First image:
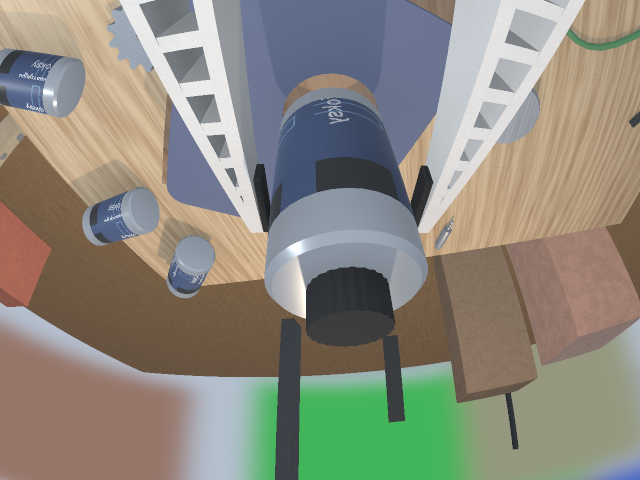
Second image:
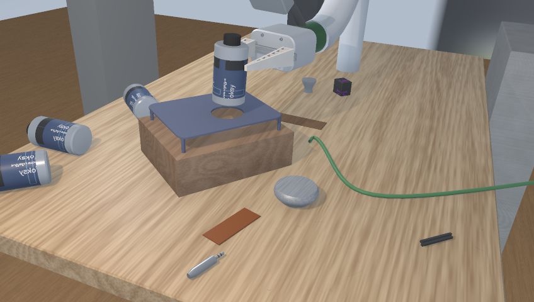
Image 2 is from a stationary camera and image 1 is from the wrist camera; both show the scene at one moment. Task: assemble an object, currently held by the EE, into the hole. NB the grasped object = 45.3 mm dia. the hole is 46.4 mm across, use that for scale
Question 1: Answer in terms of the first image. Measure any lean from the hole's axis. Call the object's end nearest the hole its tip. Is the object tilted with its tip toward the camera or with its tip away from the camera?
It's tilted 3° with its tip away from the camera.

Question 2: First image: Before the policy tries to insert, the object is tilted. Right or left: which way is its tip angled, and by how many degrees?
Left, 2 degrees

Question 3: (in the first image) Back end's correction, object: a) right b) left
b

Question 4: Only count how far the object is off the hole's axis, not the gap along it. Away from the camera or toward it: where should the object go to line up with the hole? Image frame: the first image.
Away from it

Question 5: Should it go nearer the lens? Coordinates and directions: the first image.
No
